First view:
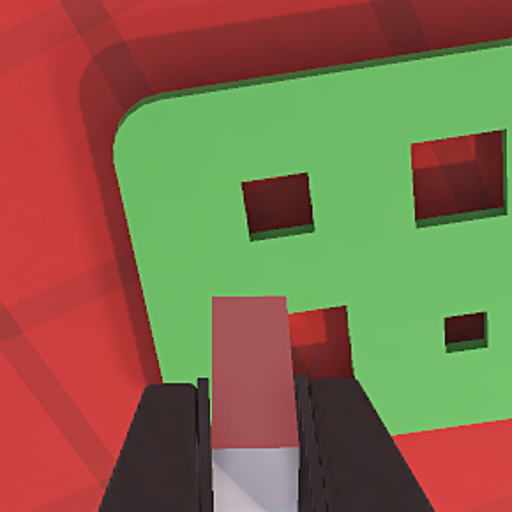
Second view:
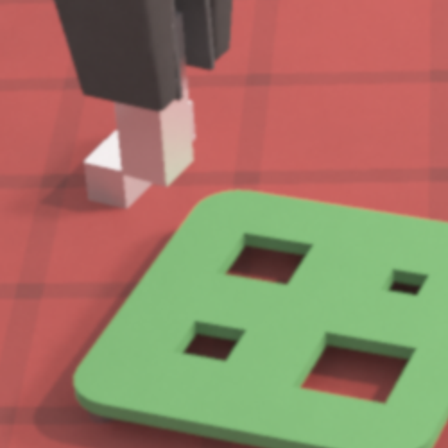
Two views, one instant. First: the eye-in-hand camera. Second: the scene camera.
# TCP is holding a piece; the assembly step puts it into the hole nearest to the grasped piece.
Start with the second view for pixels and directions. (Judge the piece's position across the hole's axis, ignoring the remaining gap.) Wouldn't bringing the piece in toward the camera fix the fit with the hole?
No
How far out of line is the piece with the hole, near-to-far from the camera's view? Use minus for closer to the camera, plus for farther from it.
-3.4 mm
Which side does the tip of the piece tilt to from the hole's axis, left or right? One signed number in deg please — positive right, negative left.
0
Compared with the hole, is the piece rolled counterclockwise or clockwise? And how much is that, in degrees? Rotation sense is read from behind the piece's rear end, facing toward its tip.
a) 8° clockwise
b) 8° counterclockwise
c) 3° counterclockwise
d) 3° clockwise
a
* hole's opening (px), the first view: [278, 207]
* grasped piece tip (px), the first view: [249, 327]
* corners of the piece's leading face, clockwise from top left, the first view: [212, 296], [286, 295], [285, 356], [213, 357]
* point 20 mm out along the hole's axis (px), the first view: [288, 272]
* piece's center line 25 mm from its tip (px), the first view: [254, 456]
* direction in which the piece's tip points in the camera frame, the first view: [-0.02, -0.60, 0.80]
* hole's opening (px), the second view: [210, 340]
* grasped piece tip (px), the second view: [157, 167]
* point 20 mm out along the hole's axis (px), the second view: [202, 249]
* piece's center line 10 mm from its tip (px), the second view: [152, 117]
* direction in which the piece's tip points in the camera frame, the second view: [0.05, 0.77, 0.63]
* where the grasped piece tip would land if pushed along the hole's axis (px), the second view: [174, 355]
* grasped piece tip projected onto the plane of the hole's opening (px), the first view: [235, 186]
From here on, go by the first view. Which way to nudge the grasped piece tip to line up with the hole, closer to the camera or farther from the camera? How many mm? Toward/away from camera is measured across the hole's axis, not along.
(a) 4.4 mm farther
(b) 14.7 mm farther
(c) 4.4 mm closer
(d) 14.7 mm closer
a
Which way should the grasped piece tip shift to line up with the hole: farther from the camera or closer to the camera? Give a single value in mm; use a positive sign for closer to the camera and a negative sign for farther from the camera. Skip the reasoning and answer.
-4.4
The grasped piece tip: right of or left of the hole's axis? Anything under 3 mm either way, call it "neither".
left
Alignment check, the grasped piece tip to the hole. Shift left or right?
right
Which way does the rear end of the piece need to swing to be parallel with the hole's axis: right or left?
right
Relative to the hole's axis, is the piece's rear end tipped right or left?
left
